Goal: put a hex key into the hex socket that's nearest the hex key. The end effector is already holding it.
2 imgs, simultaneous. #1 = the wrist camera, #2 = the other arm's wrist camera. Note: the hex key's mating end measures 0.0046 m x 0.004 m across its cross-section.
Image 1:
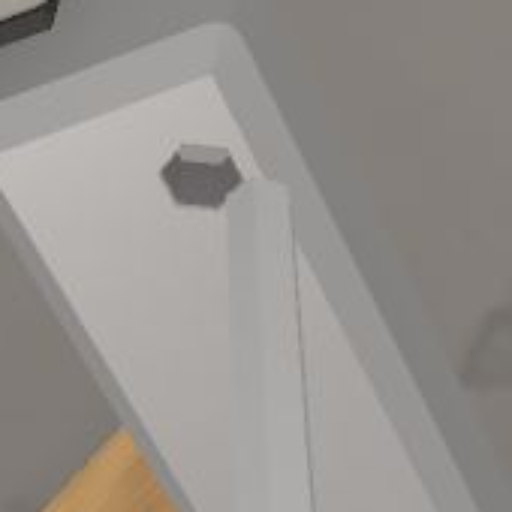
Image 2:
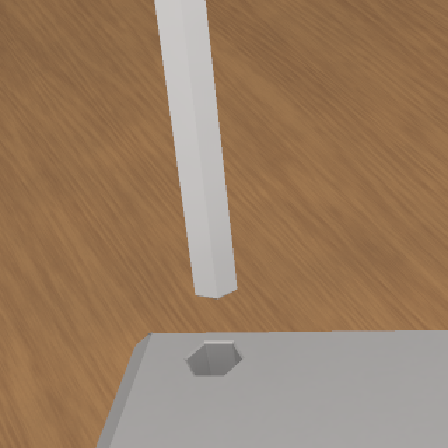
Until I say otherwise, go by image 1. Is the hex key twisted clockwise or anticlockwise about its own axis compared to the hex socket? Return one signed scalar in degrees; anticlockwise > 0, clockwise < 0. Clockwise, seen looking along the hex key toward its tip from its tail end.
-14
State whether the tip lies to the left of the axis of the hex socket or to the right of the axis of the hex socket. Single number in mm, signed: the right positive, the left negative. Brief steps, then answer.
Tip at (259, 202), hex socket at (201, 178)
Gap along the axis ≈ 5.3 mm
Pushed straight in, it lands at (261, 158)
Its miss has a component of 58.4 px to the right
Scale that way ≈ 14.99 px/mm
Offset = 58.4 / 14.99 = 3.9 mm
Answer: 3.9
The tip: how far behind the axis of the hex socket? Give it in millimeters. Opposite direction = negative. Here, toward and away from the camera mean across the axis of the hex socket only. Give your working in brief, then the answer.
Image 1: tip at (259, 202), hex socket at (201, 178)
Image 2: tip at (215, 287), hex socket at (214, 357)
Let g be the gap along the axis, d the offset away from image 1's camera, and s the offset to the right in image 1
s ≈ 3.9 mm
In image 1 it looks 1.3 mm out along the axis: 0.55 g + 0.84 d - 0.02 s = 1.3
In image 2 it looks 6.7 mm out along the axis: 0.77 g - 0.44 d + 0.46 s = 6.7
Solving: g = 5.3 mm, d = -1.8 mm
Answer: -1.8
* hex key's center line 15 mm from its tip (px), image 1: (267, 347)
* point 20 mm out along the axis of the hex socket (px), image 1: (188, 362)
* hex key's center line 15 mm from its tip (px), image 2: (198, 150)
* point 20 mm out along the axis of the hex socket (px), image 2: (180, 180)
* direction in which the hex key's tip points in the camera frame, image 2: [-0.01, 0.84, 0.54]
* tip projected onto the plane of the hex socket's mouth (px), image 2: (223, 329)
